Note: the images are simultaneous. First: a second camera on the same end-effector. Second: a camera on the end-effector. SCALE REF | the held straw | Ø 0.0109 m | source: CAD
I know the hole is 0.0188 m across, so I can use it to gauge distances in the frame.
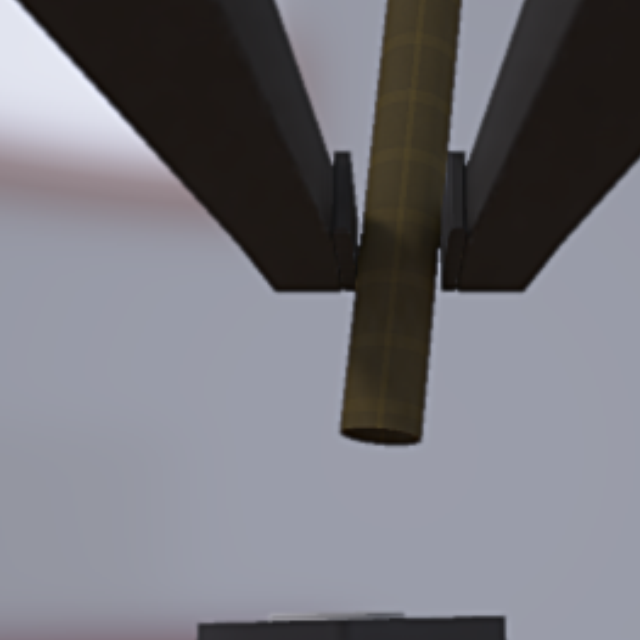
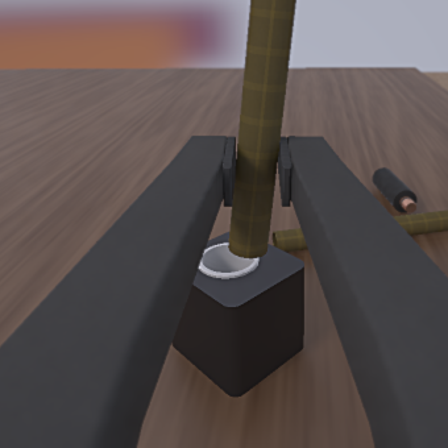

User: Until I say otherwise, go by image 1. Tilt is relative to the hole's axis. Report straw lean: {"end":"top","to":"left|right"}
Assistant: {"end":"top","to":"right"}

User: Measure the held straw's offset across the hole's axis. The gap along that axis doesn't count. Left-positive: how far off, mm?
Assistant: -6.7 mm

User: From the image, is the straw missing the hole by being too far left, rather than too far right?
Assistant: No

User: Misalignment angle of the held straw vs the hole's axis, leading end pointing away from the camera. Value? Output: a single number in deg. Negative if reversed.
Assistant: -1

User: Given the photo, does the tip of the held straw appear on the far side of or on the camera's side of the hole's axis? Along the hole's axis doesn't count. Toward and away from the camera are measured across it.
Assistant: Camera's side

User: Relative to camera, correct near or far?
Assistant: Far
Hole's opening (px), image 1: (337, 612)
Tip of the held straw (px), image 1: (380, 437)
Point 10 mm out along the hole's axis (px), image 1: (336, 550)
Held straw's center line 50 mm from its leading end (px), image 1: (415, 93)
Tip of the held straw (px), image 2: (247, 248)
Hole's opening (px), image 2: (228, 257)
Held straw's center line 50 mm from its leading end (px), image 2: (266, 68)
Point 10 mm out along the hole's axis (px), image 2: (227, 232)
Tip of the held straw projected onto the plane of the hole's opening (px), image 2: (249, 316)
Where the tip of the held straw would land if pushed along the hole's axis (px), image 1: (384, 609)

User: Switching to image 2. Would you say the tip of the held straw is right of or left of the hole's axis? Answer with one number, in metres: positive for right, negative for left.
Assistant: +0.0062

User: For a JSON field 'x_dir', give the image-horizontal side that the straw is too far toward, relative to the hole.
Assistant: right
